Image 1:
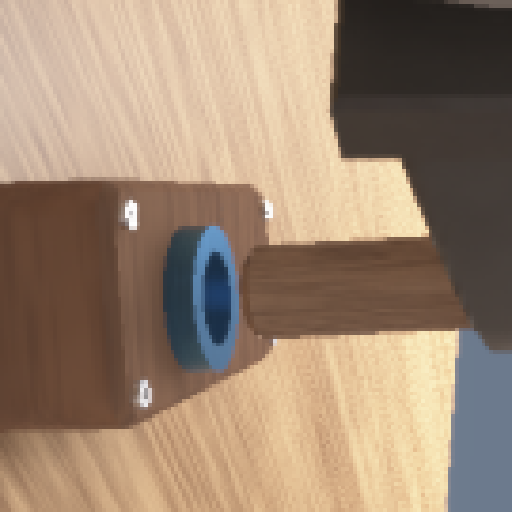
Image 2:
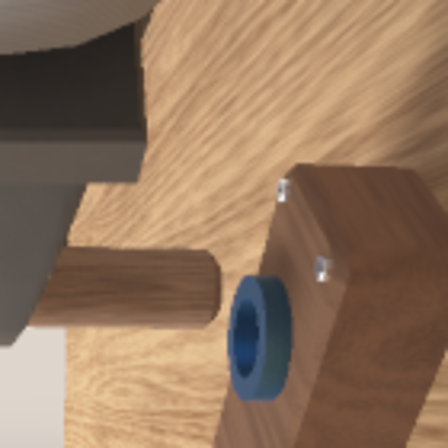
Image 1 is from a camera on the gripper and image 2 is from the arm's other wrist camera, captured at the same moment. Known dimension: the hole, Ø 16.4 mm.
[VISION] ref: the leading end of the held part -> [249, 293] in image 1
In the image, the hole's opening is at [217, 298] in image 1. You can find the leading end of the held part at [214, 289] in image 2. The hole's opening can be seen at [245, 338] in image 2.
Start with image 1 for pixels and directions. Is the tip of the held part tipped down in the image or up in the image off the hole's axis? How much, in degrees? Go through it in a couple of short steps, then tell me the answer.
Tip at [249, 293]
30 mm back along its center line: [434, 283]
If it were straight, that would be at [434, 288]
The difference has a component of 4.5 px up in the image
At about 6.24 px/mm, that's 4.5 / 6.24 = 0.7 mm
Its tail end leans asin(0.7 / 30) = 1° that way, so its tip points down in the image
=> Down, 1°

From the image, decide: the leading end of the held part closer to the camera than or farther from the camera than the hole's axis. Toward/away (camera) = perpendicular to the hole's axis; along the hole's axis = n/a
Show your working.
Image 1: tip at [249, 293], hole at [217, 298]
Image 2: tip at [214, 289], hole at [245, 338]
Let g be the gap along the axis, d the offset away from image 1's camera, and s the offset downward in image 1
s ≈ -0.8 mm
In image 1 it looks 5.1 mm out along the axis: 0.96 g + 0.29 d = 5.1
In image 2 it looks -9.1 mm across the axis (down is positive): 0.75 d - 0.66 s = -9.1
Solving: g = 9.2 mm, d = -12.8 mm
=> Closer
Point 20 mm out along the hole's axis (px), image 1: [332, 295]
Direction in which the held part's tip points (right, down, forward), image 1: [-1.00, 0.05, 0.07]
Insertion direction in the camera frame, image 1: [-1.00, 0.02, 0.06]
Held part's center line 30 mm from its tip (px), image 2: [58, 286]
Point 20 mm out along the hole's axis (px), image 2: [147, 335]
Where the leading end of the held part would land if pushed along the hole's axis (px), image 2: [261, 290]
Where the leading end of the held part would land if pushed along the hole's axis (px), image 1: [193, 294]
